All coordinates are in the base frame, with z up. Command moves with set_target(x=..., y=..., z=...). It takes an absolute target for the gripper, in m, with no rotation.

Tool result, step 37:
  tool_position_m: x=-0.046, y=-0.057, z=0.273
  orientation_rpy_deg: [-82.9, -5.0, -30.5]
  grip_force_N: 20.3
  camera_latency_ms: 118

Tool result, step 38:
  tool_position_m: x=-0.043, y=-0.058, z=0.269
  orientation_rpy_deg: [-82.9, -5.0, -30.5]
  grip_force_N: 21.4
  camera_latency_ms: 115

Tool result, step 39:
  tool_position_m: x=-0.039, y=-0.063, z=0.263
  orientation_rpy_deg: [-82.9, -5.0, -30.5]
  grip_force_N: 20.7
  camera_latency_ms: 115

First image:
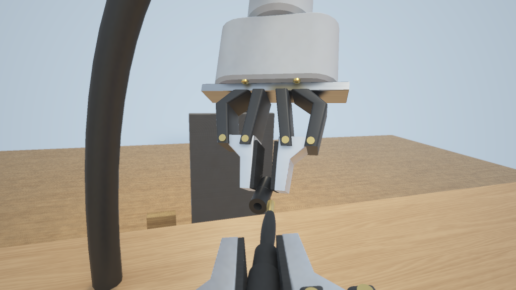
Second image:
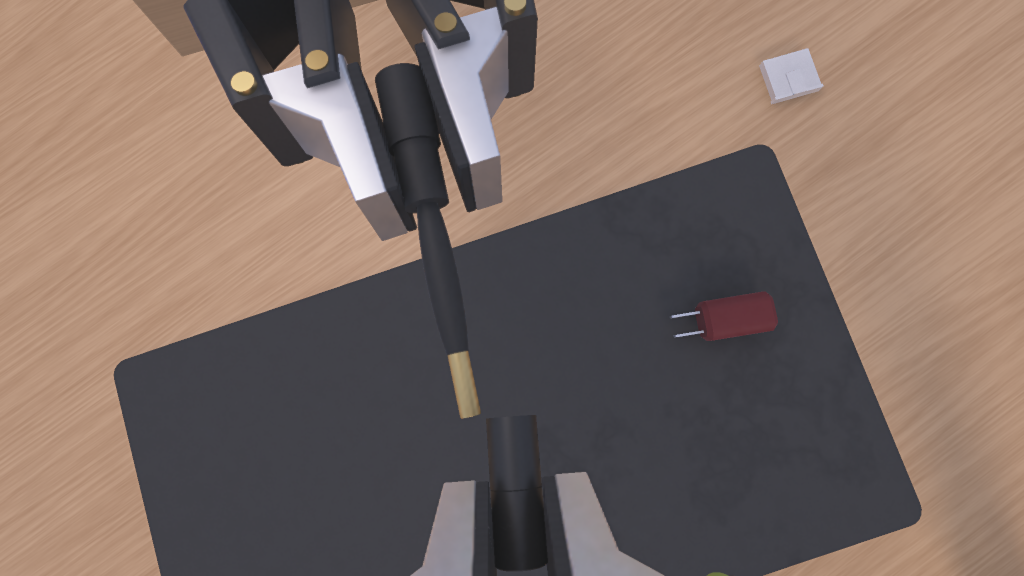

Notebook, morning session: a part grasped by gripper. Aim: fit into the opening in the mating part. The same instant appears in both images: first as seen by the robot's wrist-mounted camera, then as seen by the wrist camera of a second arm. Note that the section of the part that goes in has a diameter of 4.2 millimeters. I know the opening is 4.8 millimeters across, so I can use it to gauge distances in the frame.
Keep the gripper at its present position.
set_target(x=-0.039, y=-0.063, z=0.263)
